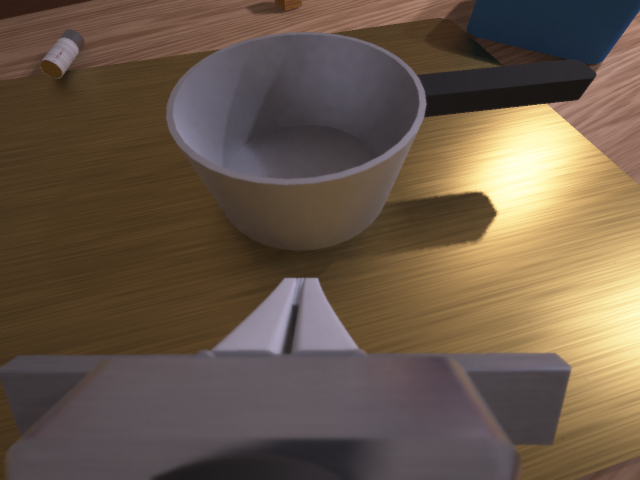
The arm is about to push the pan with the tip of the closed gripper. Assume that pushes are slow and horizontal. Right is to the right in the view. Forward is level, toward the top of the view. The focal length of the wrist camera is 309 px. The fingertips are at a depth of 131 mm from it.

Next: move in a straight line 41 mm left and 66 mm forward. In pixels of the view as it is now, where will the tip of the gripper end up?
(230, 180)

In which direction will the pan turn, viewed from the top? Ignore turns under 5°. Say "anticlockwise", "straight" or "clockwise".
clockwise

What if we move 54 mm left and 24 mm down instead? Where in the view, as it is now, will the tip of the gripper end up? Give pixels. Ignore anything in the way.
(194, 314)

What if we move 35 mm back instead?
(298, 383)

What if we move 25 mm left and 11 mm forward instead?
(245, 269)
